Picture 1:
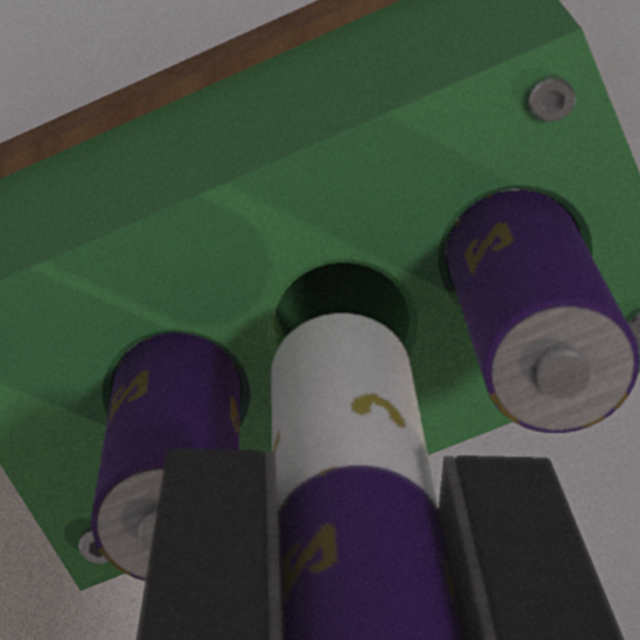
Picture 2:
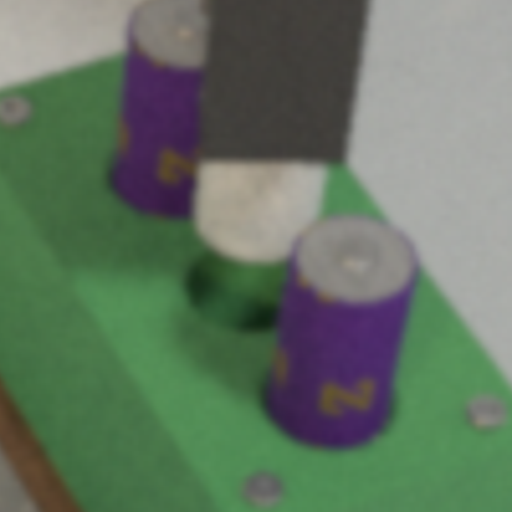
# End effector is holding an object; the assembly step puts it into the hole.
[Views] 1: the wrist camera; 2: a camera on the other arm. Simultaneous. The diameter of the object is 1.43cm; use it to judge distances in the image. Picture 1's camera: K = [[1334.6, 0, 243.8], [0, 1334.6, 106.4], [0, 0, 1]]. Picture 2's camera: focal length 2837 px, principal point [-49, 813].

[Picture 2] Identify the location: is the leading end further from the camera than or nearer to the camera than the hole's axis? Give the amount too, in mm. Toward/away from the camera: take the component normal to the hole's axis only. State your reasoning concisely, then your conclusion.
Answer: Picture 2: leading end at [256, 220], hole at [247, 282]
Picture 1: leading end at [340, 372], hole at [342, 326]
Let g be the gap along the axis, d the offset away from picture 2's camera, and s the offset to the right in picture 2
s ≈ -0.1 mm
In picture 2 it looks 7.3 mm out along the axis: 0.71 g + 0.71 d = 7.3
In picture 1 it looks -0.8 mm across the axis (right is positive): -0.96 d + 0.29 s = -0.8
Solving: g = 9.5 mm, d = 0.8 mm
So: 0.8 mm further
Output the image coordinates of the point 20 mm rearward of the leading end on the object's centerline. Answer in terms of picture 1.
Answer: [353, 493]
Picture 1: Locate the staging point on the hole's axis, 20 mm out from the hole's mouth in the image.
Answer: [356, 432]
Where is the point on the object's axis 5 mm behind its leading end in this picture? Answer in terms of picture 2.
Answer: [260, 188]
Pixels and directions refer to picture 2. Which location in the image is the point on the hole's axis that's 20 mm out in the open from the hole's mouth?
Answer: [266, 158]
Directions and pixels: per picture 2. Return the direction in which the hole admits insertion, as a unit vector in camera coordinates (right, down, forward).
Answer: [-0.02, 0.56, 0.83]
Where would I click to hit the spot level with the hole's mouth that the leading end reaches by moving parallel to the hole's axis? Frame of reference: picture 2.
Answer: [247, 277]
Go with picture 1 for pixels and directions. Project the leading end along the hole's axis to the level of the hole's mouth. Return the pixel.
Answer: [334, 326]
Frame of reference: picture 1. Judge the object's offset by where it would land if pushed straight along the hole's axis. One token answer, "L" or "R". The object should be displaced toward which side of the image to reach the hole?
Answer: R
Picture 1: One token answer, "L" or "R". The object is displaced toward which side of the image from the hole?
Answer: L
